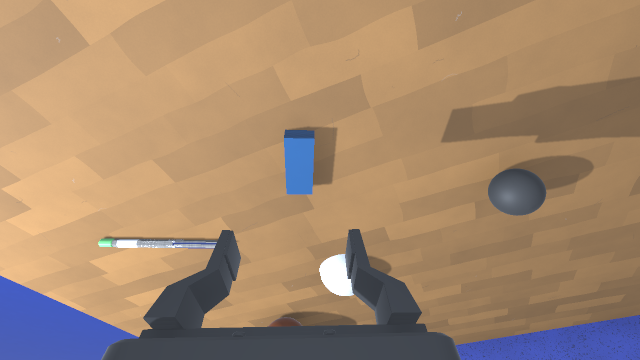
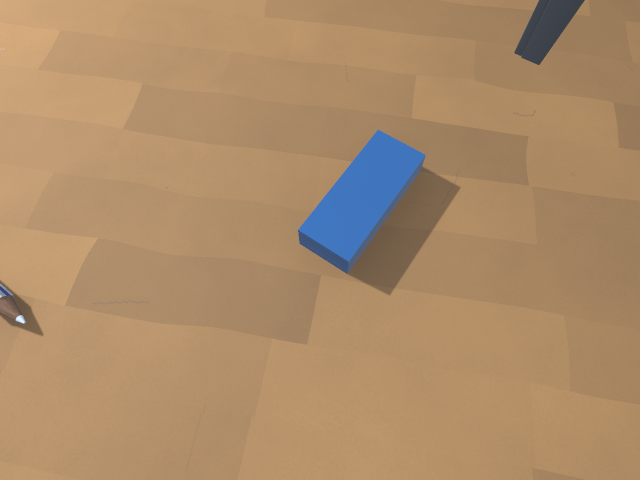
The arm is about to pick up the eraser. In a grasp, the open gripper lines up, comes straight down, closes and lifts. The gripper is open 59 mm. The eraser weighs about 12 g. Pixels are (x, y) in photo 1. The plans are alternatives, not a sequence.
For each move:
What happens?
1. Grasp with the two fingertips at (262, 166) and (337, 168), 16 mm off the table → The fingers miss it, and close on air.
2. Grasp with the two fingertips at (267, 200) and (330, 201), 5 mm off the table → The fingers miss it, and close on air.
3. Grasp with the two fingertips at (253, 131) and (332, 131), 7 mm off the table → It's held firmly, and lifts cleanly.
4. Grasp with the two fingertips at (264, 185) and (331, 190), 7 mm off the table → It's held firmly, and lifts cleanly.
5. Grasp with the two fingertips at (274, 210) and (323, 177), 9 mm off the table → It slips out as the fingers close.
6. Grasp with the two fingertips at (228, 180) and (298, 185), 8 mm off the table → A finger hits the eraser on the way in.
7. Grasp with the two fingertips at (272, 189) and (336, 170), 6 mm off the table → It's held firmly, and lifts cleanly.
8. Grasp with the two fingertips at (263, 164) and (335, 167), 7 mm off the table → It's held firmly, and lifts cleanly.
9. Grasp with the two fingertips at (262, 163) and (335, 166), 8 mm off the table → It's held firmly, and lifts cleanly.
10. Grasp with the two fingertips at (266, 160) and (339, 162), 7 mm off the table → It's held firmly, and lifts cleanly.
